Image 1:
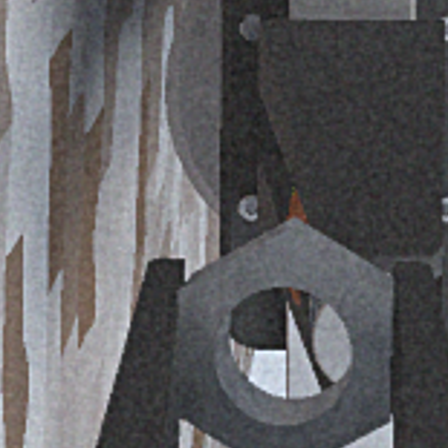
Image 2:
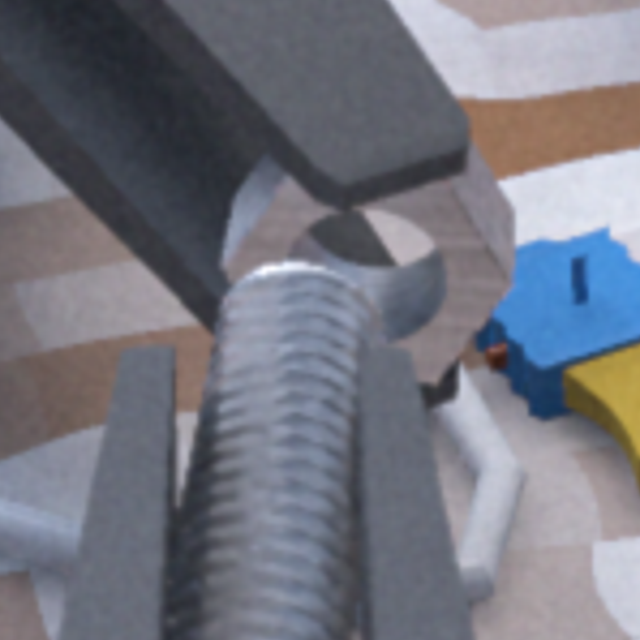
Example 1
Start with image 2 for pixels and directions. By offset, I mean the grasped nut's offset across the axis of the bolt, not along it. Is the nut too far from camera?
Yes
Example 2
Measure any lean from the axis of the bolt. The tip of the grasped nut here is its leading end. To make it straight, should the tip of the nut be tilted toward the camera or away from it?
The tip should be tilted 5° away from the camera.
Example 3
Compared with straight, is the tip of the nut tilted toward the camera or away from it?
The tip is tilted 5° toward the camera.
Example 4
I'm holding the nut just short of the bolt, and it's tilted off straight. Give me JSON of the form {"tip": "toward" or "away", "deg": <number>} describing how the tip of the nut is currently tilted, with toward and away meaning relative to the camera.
{"tip": "toward", "deg": 5}
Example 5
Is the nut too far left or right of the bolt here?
right
